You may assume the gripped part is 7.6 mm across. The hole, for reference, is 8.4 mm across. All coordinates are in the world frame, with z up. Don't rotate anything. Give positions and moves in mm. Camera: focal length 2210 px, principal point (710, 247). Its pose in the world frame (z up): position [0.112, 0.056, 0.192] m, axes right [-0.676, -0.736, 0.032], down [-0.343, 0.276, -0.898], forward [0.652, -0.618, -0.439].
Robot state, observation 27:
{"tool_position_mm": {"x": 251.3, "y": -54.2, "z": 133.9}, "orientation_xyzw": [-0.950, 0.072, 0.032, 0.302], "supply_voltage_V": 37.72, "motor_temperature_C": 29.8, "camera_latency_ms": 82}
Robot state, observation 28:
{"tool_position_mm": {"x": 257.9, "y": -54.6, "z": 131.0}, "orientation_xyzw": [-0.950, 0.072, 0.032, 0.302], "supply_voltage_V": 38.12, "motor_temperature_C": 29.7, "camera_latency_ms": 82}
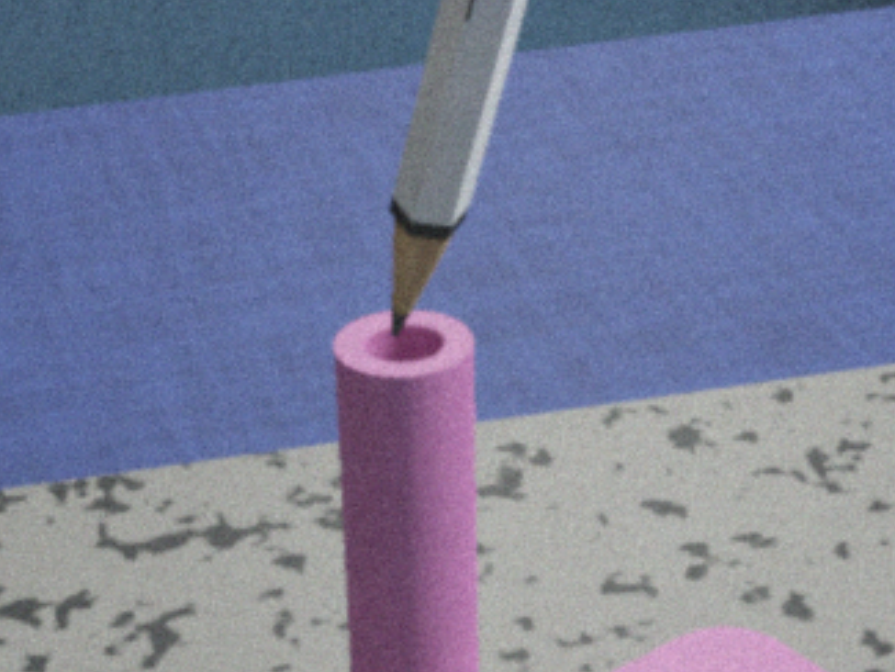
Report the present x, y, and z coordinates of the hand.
{"x": 257.9, "y": -54.6, "z": 131.0}
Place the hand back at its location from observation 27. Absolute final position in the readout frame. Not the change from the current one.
{"x": 251.3, "y": -54.2, "z": 133.9}
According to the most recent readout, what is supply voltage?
38.12 V
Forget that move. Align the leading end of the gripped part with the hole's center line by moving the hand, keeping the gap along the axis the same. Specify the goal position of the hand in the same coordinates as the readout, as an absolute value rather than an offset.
{"x": 262.2, "y": -58.6, "z": 131.0}
